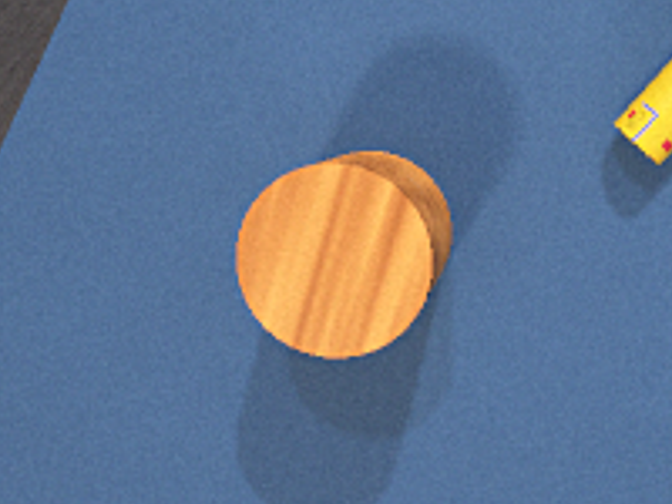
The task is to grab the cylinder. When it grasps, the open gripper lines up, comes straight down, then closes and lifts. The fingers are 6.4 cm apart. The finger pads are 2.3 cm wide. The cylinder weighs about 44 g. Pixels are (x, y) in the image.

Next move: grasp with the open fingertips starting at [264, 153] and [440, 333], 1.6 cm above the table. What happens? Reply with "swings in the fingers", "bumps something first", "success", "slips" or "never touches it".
success
